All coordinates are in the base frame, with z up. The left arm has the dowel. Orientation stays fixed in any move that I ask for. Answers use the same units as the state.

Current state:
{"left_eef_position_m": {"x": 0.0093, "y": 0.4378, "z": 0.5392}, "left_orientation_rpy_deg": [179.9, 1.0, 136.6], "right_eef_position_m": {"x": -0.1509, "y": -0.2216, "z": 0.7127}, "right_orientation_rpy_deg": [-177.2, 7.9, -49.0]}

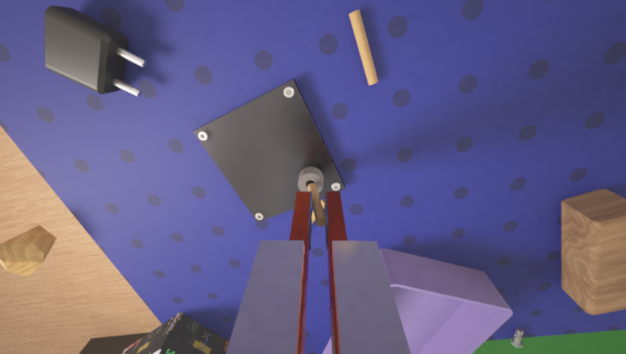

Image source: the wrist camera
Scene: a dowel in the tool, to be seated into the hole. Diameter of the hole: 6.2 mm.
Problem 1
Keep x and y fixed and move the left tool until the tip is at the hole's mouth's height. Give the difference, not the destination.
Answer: {"x": 0.0000, "y": 0.0000, "z": -0.0023}
